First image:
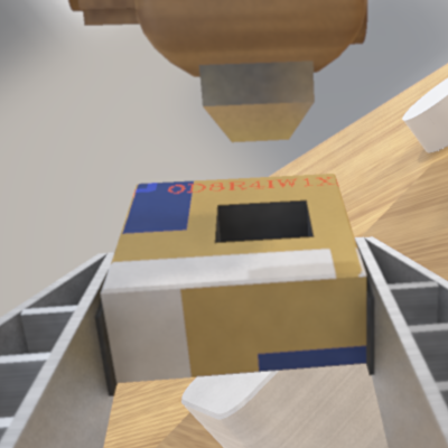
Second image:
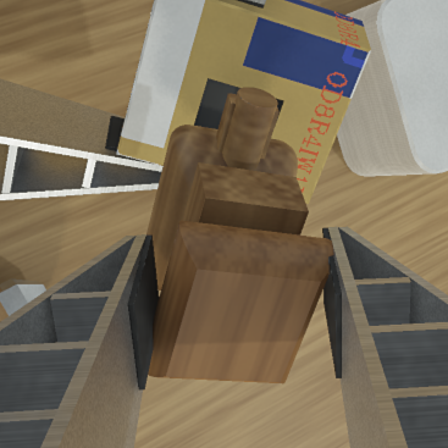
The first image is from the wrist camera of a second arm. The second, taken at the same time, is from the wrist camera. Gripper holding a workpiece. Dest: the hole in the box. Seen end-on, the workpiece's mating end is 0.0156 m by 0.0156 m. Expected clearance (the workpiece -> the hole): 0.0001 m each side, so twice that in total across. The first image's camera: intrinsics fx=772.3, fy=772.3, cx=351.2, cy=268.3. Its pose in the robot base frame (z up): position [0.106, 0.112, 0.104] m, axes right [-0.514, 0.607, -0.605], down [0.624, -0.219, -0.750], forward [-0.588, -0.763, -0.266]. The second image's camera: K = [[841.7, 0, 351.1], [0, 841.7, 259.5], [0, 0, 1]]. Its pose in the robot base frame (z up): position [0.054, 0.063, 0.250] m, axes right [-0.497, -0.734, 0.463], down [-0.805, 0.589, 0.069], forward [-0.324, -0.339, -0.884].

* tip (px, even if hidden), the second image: [203, 156]
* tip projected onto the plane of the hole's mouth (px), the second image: [206, 116]
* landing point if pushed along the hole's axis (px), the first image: [265, 235]
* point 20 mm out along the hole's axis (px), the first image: [255, 103]
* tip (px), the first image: [259, 136]
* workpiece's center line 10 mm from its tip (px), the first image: [255, 68]
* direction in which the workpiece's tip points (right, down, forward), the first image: [0.03, 0.95, 0.32]
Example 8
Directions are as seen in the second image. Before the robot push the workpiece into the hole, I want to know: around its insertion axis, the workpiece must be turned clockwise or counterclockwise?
Clockwise
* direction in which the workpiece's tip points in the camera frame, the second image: [-0.25, -0.63, 0.74]
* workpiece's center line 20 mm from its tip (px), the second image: [217, 220]
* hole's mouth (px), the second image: [235, 123]
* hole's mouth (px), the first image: [263, 220]
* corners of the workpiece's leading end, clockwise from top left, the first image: [231, 134], [284, 131], [289, 139], [231, 142]
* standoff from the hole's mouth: 16.5 mm
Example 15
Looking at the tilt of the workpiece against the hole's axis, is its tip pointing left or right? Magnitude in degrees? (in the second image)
9° left
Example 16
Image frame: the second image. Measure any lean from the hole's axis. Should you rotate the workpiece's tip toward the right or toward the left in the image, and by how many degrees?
Toward the right, 9°
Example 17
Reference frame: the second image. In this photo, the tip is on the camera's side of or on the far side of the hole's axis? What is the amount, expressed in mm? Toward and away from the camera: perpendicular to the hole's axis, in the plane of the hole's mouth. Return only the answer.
1.2 mm to the camera's side
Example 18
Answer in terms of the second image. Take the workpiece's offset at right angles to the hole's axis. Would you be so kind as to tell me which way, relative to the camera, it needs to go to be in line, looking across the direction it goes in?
Away from the camera
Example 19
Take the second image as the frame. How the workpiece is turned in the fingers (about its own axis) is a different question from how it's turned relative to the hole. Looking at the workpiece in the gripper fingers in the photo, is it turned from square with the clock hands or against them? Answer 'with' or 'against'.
with
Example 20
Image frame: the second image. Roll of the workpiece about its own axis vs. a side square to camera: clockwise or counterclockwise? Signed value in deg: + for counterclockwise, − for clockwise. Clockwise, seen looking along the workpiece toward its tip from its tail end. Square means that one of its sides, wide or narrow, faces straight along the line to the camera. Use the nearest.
-24
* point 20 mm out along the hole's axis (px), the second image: [234, 173]
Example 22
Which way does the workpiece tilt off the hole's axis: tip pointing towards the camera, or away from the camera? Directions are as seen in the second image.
towards
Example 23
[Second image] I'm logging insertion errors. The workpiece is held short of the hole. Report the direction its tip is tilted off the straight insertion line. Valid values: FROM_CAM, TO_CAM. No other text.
TO_CAM
